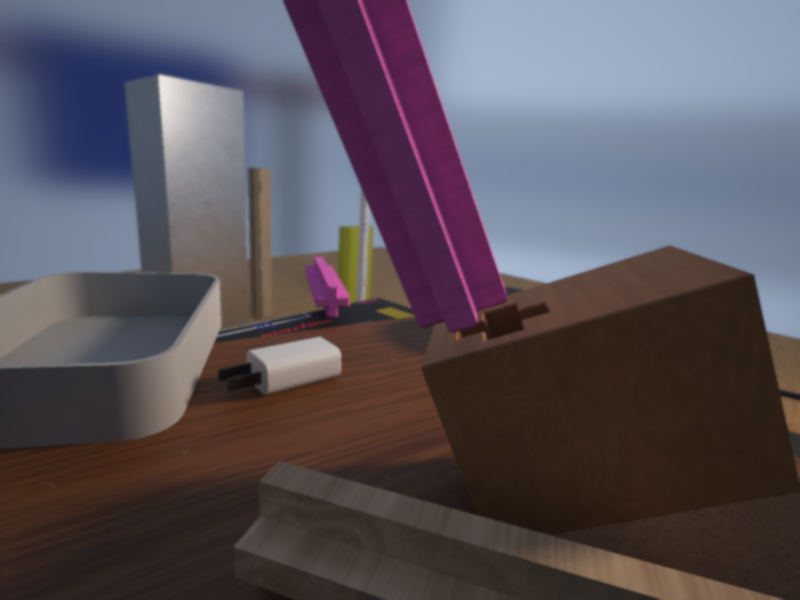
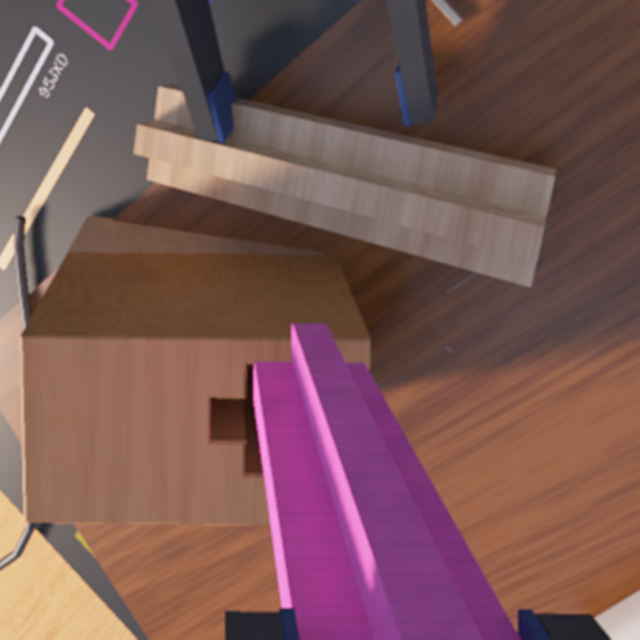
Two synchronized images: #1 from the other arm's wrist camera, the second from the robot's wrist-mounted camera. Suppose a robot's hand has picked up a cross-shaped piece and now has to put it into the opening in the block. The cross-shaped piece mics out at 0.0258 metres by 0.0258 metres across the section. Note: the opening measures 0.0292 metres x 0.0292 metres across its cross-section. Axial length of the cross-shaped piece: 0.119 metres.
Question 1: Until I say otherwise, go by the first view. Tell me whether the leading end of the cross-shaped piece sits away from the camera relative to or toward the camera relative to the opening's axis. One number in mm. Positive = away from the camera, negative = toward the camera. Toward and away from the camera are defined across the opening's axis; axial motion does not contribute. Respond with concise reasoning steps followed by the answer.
The first view: tip at (463, 311), opening at (501, 320)
The second view: tip at (308, 377), opening at (268, 420)
Let g be the gap along the axis, d the offset away from the first view's camera, and s the offset to the right in the first view
s ≈ -9.9 mm
In the first view it looks 5.4 mm out along the axis: 0.96 g + 0.3 d + 0.01 s = 5.4
In the second view it looks -8.5 mm out along the axis: 0.5 g + 0.87 d - 0.03 s = -8.5
Solving: g = 10.8 mm, d = -16.3 mm
Answer: -16.3
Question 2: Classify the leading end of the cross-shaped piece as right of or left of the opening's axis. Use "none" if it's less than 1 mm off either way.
Left
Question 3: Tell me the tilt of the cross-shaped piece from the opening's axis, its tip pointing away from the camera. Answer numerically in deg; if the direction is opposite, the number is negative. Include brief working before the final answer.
Tip at (463, 311)
50 mm back along its center line: (398, 140)
If it were straight, that would be at (403, 140)
The difference has a component of 3.7 px toward the camera
At about 0.55 px/mm, that's 3.7 / 0.55 = 6.7 mm
Its back end leans asin(6.7 / 50) = 8° that way, so its tip points away from the camera
Answer: 8
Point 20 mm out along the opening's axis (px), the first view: (482, 262)
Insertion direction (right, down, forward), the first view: [0.35, 0.92, 0.18]
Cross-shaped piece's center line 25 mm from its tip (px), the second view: (322, 420)
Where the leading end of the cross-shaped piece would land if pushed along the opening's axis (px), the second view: (303, 356)
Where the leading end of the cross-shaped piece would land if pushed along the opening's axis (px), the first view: (475, 346)
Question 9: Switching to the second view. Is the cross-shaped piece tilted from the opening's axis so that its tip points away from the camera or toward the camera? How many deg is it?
Away, 8°
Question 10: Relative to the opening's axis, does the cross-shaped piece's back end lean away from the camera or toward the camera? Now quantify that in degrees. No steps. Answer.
Toward, 8°
